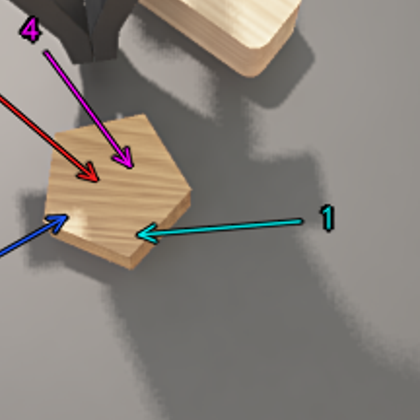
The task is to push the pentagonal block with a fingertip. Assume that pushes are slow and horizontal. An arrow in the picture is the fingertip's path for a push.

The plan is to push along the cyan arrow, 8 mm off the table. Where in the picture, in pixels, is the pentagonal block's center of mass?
[114, 191]

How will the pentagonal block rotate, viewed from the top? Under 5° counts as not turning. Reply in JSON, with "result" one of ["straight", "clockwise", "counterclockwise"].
{"result": "clockwise"}
